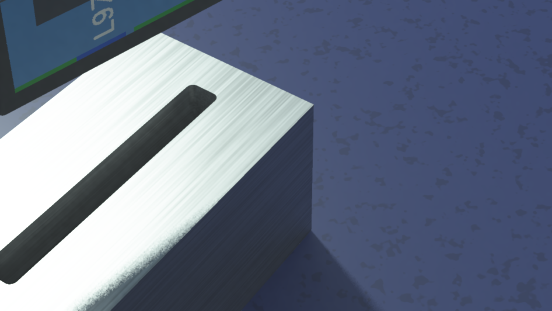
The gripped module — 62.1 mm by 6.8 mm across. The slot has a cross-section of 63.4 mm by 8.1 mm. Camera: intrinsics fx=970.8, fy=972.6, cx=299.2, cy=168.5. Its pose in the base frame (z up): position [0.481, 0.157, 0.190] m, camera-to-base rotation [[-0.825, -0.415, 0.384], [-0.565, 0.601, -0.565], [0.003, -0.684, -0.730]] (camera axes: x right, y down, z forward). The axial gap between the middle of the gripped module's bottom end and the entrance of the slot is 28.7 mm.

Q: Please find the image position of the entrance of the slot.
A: (109, 175)
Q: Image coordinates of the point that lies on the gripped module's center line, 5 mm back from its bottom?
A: (132, 16)
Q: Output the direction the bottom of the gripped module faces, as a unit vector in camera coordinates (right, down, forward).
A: [-0.11, 0.62, 0.78]
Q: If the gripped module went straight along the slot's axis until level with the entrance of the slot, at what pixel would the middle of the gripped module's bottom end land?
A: (149, 141)
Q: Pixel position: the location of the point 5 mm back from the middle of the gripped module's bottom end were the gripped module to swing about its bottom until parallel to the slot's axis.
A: (130, 14)
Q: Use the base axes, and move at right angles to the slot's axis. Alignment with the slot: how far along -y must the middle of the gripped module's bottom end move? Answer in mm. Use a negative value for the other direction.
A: -12
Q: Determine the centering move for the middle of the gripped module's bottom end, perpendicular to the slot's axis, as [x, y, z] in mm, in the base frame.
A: [0.4, 12.2, 0.0]
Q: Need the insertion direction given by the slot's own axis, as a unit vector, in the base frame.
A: [0.00, 0.00, -1.00]
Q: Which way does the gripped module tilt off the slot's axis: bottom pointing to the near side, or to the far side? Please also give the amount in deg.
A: Far side, 5.8°
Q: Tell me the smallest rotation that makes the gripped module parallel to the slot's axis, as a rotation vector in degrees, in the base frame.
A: [0, 8, 0]
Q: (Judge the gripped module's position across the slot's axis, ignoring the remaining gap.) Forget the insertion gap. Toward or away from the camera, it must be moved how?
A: Toward the camera
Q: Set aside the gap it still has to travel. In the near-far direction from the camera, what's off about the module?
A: It's too far from the camera.
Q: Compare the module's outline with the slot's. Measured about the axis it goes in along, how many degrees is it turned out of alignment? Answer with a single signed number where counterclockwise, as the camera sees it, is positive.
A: -11.9 degrees
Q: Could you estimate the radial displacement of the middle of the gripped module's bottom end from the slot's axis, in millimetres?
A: 12 mm
